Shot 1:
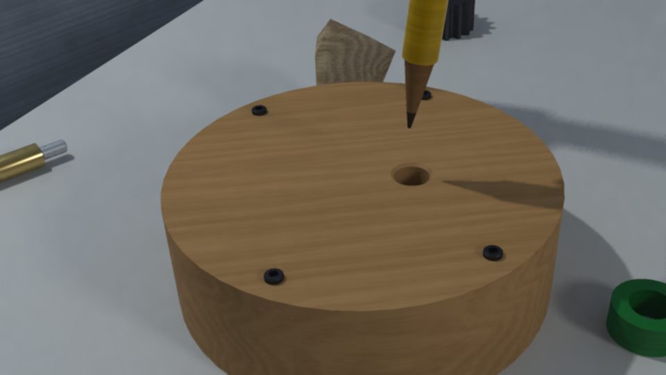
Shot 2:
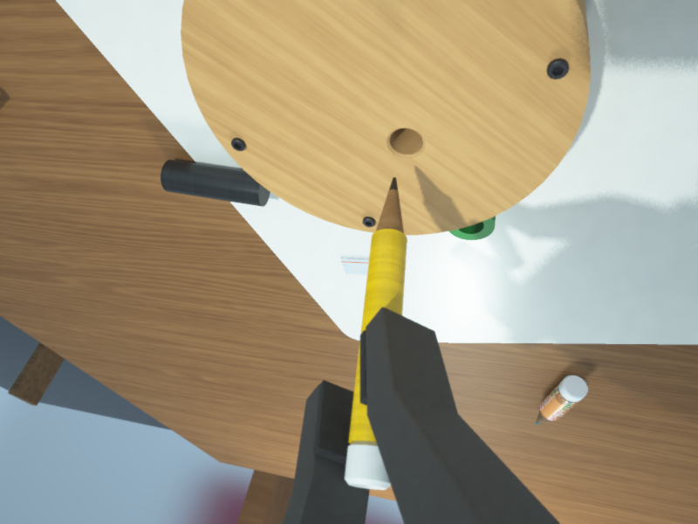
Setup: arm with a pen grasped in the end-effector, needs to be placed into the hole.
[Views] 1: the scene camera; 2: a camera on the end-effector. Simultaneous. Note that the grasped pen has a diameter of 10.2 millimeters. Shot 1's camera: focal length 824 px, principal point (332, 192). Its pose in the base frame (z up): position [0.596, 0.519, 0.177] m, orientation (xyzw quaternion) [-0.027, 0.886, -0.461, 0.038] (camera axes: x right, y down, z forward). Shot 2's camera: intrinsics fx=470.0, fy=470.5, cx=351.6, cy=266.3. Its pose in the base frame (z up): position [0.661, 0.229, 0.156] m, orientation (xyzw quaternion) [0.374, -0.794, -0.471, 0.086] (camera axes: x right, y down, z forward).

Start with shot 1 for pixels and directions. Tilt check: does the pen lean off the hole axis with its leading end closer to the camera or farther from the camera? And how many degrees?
closer, 1°

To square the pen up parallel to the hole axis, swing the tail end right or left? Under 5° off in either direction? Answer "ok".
left

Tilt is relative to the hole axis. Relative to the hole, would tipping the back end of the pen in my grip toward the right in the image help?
No

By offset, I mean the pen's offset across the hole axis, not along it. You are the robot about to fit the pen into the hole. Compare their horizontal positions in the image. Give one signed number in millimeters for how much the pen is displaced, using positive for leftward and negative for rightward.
+1 mm

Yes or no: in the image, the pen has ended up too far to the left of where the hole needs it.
Yes

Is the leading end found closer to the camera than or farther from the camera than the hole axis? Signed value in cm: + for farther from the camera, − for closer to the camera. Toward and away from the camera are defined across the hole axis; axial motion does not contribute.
0.0

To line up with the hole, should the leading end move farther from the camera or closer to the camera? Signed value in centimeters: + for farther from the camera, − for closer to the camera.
0.0
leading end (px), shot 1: (409, 127)
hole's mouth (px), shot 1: (411, 173)
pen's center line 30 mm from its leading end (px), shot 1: (424, 31)
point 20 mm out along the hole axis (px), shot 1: (412, 116)
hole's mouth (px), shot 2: (405, 143)
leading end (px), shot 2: (394, 178)
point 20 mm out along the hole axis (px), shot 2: (395, 188)
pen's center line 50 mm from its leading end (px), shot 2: (381, 330)
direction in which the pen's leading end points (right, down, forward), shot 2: [0.11, -0.86, 0.49]
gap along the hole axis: 1.6 cm
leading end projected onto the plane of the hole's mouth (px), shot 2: (403, 142)
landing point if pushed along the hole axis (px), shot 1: (408, 174)
